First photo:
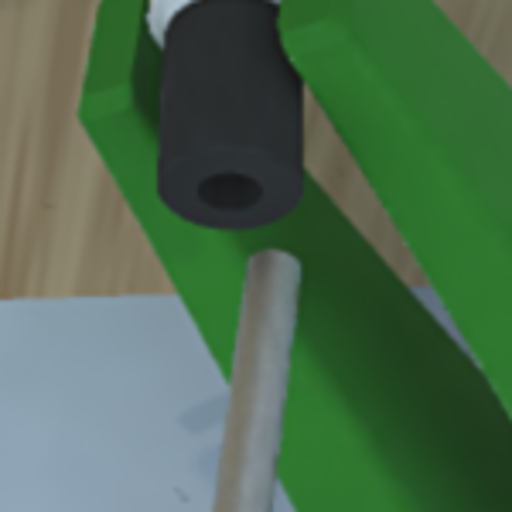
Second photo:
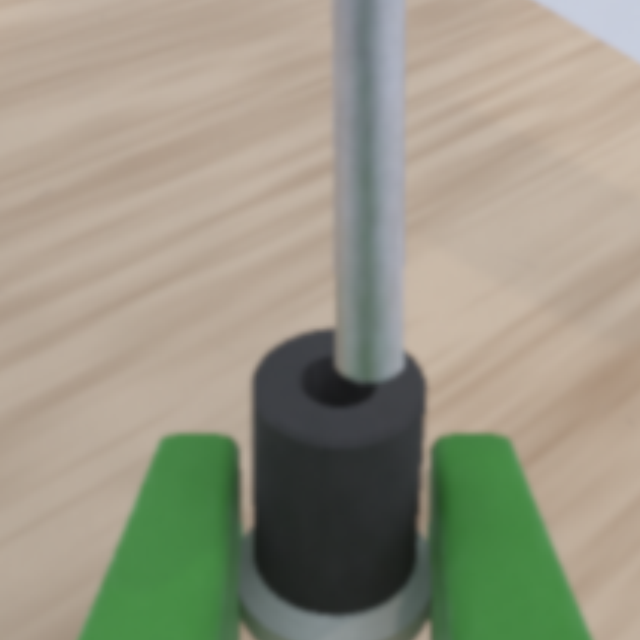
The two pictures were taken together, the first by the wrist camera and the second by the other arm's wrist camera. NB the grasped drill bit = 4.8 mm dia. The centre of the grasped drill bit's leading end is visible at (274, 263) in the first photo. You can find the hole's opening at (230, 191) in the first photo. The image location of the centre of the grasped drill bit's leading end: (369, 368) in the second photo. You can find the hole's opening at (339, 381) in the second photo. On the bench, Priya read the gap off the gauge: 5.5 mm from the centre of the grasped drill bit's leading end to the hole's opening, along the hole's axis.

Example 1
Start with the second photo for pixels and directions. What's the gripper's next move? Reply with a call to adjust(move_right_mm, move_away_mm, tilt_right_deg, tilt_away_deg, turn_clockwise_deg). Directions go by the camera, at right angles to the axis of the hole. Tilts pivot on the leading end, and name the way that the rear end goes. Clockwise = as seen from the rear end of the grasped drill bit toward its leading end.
adjust(-2.2, 4.7, 2, -9, 0)
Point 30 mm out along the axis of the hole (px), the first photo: (223, 498)
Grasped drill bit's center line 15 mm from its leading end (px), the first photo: (256, 400)
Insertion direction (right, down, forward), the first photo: [0.03, -0.83, 0.55]
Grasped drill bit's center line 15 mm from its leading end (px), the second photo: (369, 174)
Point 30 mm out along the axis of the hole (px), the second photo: (347, 29)
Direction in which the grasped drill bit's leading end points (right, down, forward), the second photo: [0.01, 0.93, 0.36]
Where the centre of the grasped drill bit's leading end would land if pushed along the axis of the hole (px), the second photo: (367, 426)
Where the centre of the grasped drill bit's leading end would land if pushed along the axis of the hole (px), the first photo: (275, 213)

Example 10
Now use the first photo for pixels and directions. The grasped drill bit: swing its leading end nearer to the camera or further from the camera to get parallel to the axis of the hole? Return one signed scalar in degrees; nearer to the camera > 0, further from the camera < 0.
7
